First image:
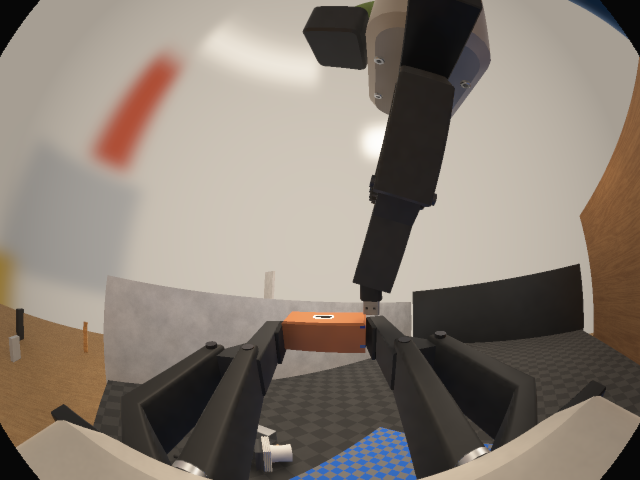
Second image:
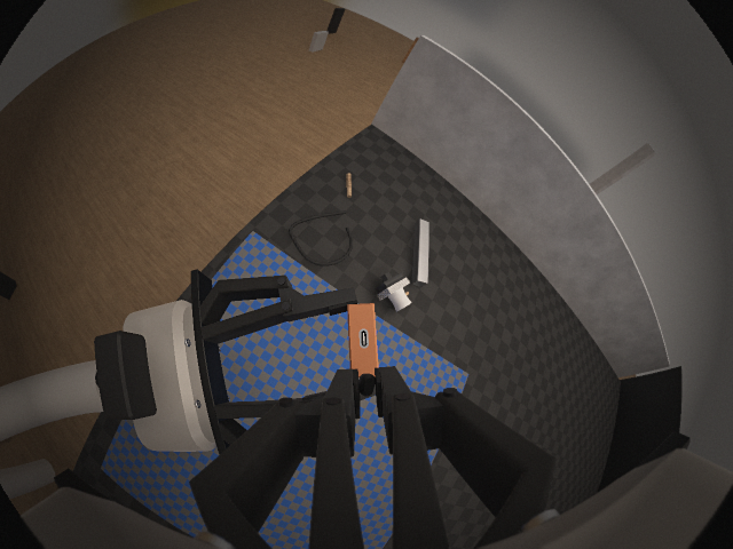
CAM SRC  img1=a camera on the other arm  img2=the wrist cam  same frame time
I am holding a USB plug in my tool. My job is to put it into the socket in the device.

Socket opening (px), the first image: x=323, y=316
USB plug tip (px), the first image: x=371, y=314
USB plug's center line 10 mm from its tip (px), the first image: x=371, y=294
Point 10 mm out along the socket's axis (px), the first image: x=322, y=298
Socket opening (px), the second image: x=363, y=338
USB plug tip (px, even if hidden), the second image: x=362, y=382
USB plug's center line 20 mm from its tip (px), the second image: x=367, y=385
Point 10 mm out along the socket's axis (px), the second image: x=363, y=336
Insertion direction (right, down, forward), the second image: [0.00, 0.35, 0.94]
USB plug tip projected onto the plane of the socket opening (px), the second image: x=362, y=382
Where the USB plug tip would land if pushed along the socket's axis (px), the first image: x=371, y=318

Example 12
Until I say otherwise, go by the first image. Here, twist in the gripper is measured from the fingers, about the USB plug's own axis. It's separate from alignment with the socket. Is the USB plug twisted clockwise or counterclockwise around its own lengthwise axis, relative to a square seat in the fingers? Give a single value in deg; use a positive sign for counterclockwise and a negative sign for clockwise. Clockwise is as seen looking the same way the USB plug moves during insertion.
-17

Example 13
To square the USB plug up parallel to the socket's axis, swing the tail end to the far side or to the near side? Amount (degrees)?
Near side, 7 degrees

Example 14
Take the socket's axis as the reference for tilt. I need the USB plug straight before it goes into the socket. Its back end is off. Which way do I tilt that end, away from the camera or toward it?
Toward the camera.

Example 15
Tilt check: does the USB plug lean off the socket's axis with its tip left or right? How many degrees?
Left, 1 degree

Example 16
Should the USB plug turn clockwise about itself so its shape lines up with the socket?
No

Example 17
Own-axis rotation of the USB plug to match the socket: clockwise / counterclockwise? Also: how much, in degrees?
Counterclockwise, 17 degrees

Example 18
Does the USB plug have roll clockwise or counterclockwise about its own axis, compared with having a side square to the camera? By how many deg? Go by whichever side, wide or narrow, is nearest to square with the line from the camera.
Clockwise, 17 degrees

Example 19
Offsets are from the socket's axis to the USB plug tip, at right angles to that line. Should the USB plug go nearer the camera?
No

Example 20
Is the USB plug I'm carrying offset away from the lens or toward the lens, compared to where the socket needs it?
It's offset toward the lens.

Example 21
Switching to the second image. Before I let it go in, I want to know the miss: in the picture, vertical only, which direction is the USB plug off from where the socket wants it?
Down
